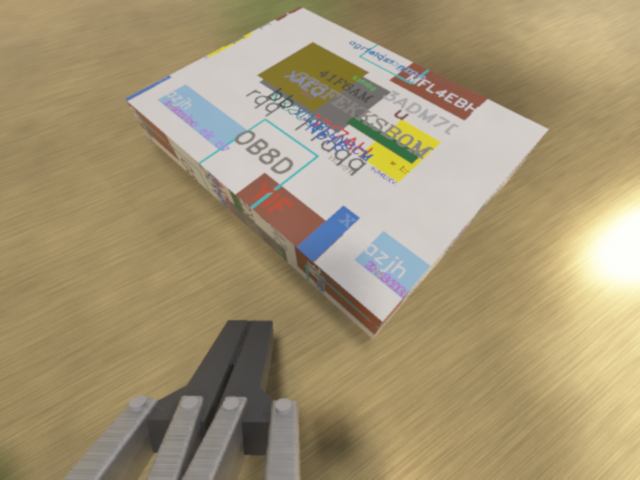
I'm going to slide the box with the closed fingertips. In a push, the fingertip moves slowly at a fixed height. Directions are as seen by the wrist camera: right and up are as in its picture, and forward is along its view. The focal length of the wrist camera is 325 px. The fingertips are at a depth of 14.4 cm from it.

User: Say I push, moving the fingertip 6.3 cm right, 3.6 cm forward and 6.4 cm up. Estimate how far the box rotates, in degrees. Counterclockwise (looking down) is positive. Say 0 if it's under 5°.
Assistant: 23

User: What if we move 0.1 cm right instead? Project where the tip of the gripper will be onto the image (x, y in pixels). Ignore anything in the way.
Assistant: (252, 332)

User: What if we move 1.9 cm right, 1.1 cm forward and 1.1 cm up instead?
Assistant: (294, 303)
